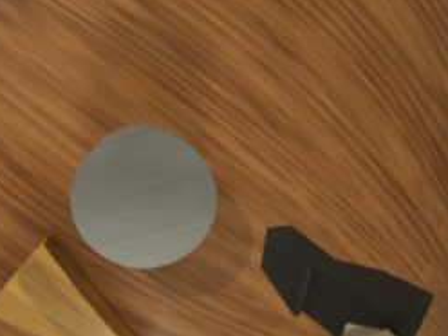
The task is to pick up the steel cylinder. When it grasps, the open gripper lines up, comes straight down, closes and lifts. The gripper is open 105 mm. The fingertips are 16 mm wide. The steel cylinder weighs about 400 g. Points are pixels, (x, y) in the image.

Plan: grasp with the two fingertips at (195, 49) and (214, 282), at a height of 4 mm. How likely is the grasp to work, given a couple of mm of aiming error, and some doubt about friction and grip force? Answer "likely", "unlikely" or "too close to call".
unlikely
